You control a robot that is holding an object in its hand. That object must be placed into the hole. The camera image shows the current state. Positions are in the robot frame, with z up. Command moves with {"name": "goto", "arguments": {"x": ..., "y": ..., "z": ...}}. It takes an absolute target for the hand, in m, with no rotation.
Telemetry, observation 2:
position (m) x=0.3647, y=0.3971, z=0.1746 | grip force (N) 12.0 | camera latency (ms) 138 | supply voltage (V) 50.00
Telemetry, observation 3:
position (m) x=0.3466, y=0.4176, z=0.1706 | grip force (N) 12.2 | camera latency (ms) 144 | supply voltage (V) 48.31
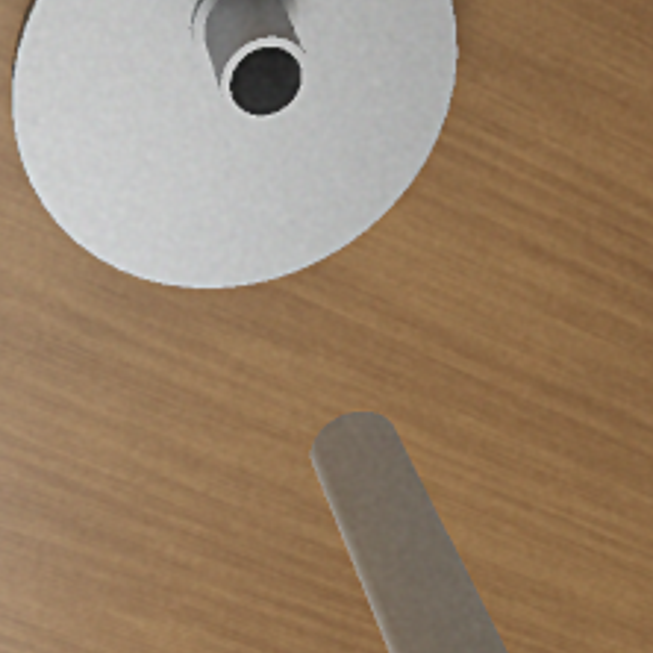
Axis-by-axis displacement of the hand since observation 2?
x=-0.0181, y=0.0205, z=-0.0040

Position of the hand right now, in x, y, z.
x=0.3466, y=0.4176, z=0.1706

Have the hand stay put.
{"name": "goto", "arguments": {"x": 0.3466, "y": 0.4176, "z": 0.1706}}
